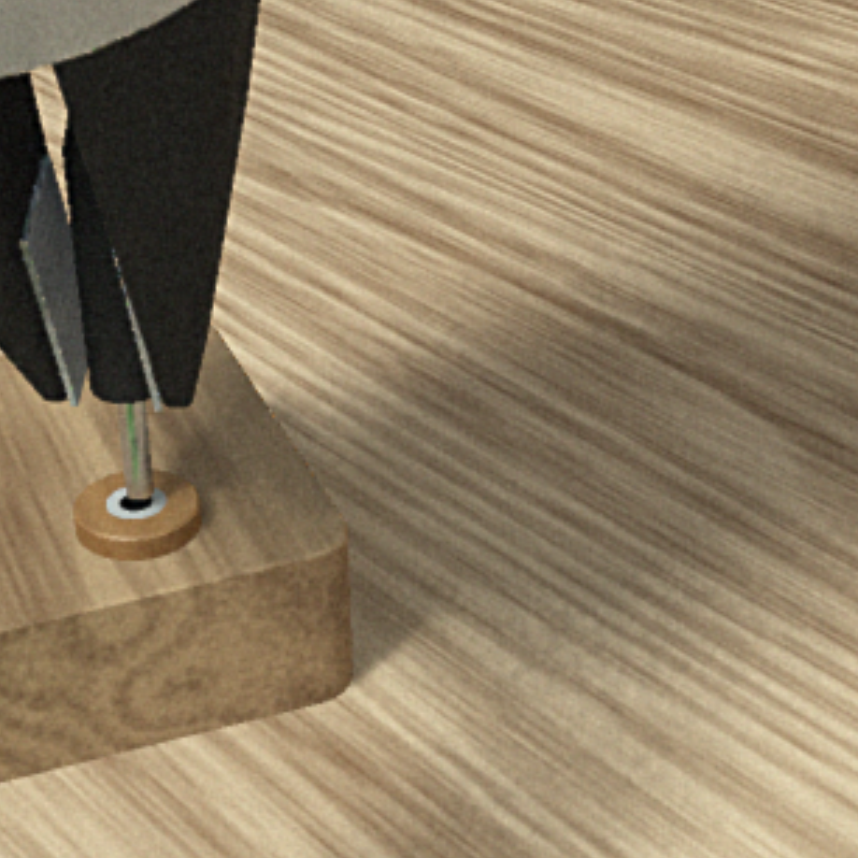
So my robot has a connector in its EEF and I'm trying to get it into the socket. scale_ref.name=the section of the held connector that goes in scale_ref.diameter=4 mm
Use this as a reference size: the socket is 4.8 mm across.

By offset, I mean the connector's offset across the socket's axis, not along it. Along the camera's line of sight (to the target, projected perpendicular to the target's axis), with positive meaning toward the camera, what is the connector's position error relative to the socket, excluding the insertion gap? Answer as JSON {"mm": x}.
{"mm": 1.2}
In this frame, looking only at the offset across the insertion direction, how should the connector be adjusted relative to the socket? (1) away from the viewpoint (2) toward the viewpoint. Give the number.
1
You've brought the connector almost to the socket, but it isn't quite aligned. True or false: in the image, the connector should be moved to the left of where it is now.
True
